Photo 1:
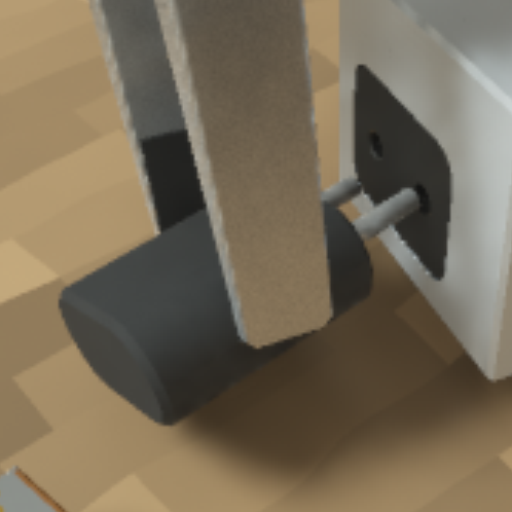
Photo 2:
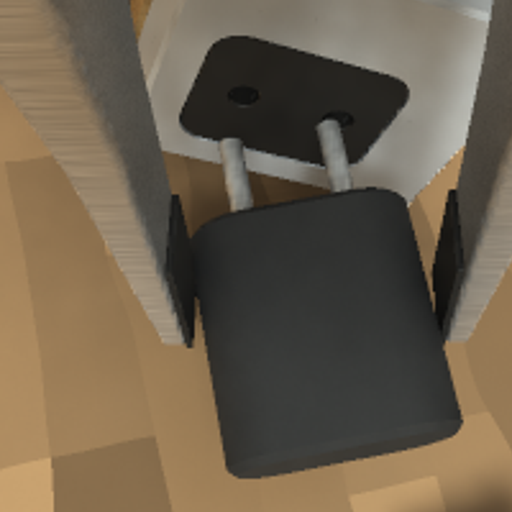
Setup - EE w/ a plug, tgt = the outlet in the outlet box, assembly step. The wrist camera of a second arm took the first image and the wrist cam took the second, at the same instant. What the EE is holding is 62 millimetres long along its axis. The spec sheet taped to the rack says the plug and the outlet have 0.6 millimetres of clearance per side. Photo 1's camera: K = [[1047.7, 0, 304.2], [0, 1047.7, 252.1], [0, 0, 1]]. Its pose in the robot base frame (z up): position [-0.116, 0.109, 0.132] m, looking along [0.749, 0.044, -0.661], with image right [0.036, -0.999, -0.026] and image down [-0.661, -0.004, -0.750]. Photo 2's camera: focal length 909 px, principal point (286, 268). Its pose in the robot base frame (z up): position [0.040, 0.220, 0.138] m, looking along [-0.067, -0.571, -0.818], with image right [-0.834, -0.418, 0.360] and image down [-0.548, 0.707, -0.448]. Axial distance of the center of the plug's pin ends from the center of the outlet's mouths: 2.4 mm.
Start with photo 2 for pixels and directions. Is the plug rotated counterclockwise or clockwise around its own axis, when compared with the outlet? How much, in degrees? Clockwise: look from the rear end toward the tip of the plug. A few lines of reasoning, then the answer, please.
Across its tip, its midline runs from (218, 143) to (337, 121)
Matched to the outlet, that would run from (221, 131) to (332, 133)
So it's rolled about 23° counterclockwise
Answer: counterclockwise, 23 deg

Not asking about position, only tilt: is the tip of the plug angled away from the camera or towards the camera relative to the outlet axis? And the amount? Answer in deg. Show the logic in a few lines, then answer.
If it were straight, the plug would be seen about 53° from end-on
It's seen about 63° from end-on
Its rear end leans 63 - 53 = 10° away from the camera, so its tip points towards the camera
Answer: towards, 10 deg

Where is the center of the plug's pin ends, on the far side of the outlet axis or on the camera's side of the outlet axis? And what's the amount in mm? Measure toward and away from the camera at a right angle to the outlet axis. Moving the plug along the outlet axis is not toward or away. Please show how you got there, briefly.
Photo 2: tip at (278, 132), outlet at (291, 109)
Photo 1: tip at (383, 190), outlet at (398, 171)
Let g be the gap along the axis, d the offset away from photo 2's camera, and s the offset to the right in photo 2
s ≈ -2.5 mm
In photo 2 it looks 4.3 mm out along the axis: 0.78 g + 0.63 d + 0.01 s = 4.3
In photo 1 it looks 2.8 mm across the axis (down is positive): 0.94 d + 0.35 s = 2.8
Solving: g = 2.4 mm, d = 3.9 mm
Answer: far side, 3.9 mm

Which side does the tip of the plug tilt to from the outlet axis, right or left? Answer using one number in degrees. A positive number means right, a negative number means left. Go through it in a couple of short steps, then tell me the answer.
Tip at (278, 132)
50 mm back along its center line: (332, 385)
If it were straight, that would be at (273, 376)
The difference has a component of 60.2 px right
At about 5.92 px/mm, that's 60.2 / 5.92 = 10.2 mm
Its rear end leans asin(10.2 / 50) = 12° that way, so its tip points left
Answer: -12
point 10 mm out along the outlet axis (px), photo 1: (350, 185)
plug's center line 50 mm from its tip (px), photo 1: (167, 322)
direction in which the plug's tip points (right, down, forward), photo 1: [0.78, -0.48, 0.40]
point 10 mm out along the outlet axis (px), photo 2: (291, 152)
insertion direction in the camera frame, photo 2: [0.01, -0.87, 0.48]
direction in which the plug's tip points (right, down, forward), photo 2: [-0.19, -0.93, 0.33]
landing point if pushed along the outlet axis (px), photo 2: (278, 122)
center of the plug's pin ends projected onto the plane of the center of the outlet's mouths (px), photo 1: (395, 187)
